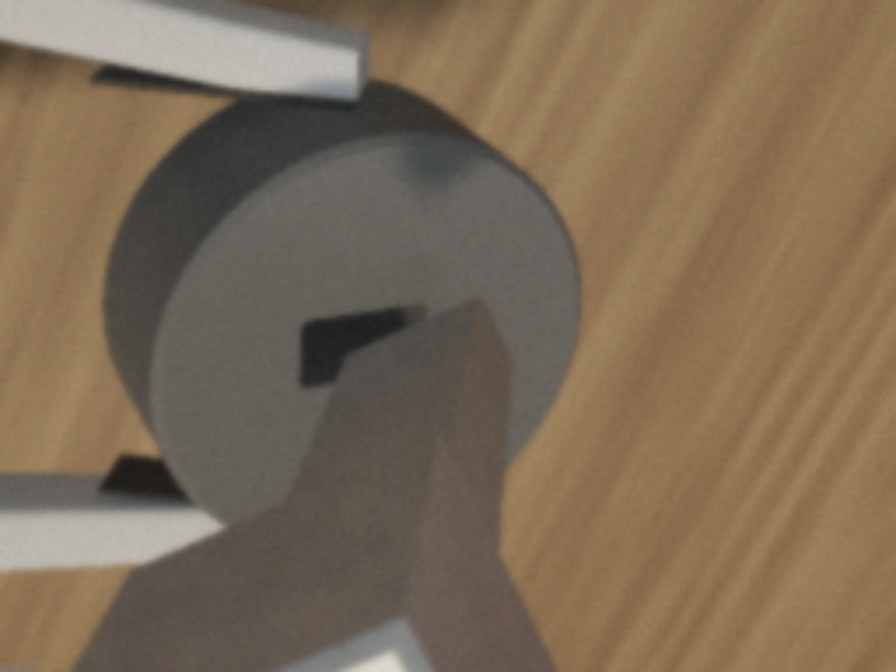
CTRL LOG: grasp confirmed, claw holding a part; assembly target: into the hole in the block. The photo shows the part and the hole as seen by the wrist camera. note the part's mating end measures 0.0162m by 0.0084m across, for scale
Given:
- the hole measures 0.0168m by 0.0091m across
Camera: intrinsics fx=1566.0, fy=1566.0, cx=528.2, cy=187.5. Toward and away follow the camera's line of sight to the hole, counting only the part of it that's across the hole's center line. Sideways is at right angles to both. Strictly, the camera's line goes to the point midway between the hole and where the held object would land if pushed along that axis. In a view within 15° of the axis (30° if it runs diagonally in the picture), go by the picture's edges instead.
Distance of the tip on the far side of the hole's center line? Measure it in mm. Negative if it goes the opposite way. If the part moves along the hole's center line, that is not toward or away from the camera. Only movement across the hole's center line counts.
-11.7
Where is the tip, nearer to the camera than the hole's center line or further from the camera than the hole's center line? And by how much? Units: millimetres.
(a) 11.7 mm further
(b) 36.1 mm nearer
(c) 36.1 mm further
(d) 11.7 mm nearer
d
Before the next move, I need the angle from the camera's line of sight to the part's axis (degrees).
18
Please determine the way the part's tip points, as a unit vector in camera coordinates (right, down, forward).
[0.01, -0.20, 0.98]
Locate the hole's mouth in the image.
[366, 345]
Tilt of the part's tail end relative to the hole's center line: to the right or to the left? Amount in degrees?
16° left
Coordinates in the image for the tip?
[429, 358]
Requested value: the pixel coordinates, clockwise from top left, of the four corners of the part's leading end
[352, 357], [478, 301], [506, 359], [381, 414]
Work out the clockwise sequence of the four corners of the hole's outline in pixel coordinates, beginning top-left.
[303, 322], [431, 303], [426, 367], [300, 389]
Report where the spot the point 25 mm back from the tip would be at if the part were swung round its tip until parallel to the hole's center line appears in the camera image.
[540, 478]
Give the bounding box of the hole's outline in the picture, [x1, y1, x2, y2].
[300, 303, 431, 389]
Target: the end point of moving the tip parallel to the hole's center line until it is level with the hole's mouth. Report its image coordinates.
[340, 262]
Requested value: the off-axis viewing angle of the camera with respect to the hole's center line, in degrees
36
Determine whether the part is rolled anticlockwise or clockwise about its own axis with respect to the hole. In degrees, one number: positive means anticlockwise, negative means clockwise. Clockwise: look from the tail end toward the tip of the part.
+27
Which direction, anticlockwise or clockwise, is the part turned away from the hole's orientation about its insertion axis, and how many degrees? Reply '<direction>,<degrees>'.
anticlockwise,27
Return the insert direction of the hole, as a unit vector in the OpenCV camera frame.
[-0.47, -0.36, 0.81]
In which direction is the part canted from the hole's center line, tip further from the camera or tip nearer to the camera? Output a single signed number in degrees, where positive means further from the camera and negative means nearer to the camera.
+27
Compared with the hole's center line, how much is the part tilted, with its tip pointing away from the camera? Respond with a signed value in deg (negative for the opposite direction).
+27
